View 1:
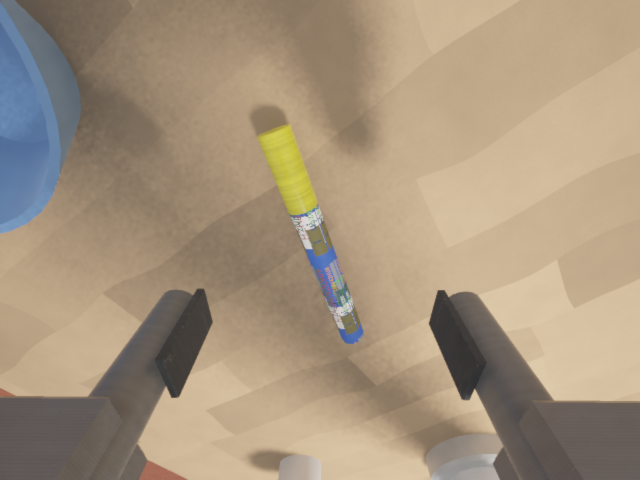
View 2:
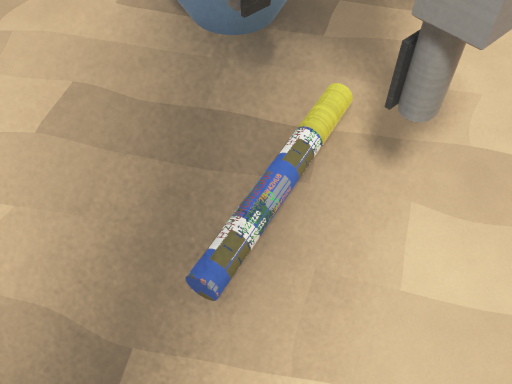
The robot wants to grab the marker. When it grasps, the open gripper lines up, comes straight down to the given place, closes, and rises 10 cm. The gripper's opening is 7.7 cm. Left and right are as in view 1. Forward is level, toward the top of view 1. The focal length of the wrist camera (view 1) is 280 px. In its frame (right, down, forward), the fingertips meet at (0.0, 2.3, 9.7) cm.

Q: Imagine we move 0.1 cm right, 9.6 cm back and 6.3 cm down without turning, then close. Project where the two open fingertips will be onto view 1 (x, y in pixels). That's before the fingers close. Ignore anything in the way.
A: (267, 344) and (376, 345)

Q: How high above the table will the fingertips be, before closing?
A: 0.9 cm

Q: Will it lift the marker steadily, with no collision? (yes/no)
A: no

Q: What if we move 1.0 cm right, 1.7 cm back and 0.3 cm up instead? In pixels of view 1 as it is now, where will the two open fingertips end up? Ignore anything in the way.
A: (242, 345) and (451, 347)

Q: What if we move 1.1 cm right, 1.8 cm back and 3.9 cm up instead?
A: (214, 466) and (516, 469)

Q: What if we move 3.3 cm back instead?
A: (225, 366) and (416, 368)

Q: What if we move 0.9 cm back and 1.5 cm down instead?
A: (226, 295) and (415, 296)
